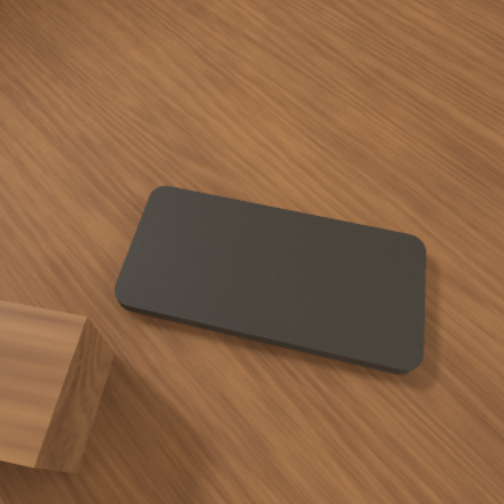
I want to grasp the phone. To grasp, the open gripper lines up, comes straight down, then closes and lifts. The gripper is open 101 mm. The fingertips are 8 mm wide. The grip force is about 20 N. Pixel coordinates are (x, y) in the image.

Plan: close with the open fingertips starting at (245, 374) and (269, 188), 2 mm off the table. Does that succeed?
Yes.
